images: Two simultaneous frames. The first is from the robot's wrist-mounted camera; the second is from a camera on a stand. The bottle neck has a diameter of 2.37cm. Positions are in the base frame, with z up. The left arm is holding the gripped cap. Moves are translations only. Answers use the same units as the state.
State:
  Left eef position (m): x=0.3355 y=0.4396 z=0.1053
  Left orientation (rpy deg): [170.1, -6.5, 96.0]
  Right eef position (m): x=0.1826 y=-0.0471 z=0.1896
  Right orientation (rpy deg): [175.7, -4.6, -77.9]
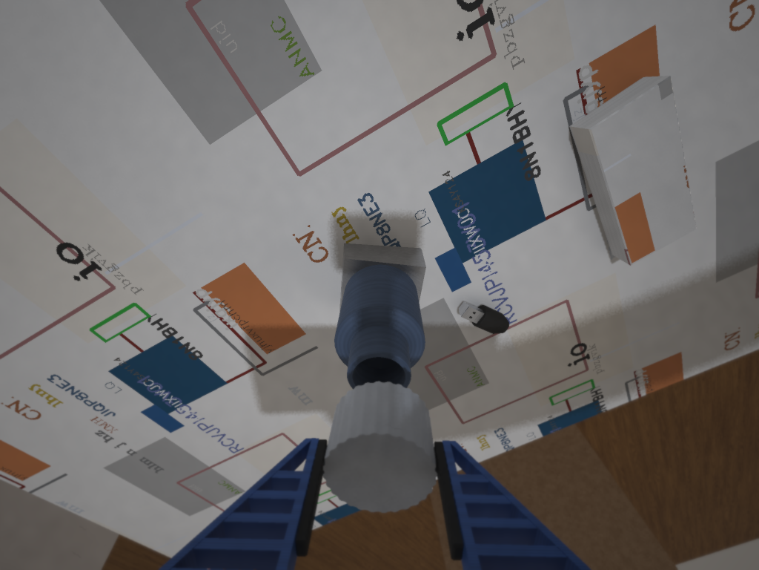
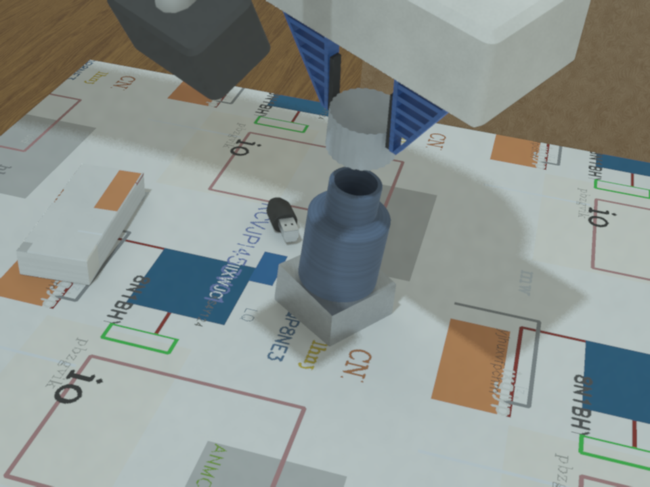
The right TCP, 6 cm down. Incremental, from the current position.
x=0.0000 y=0.0000 z=-0.0600
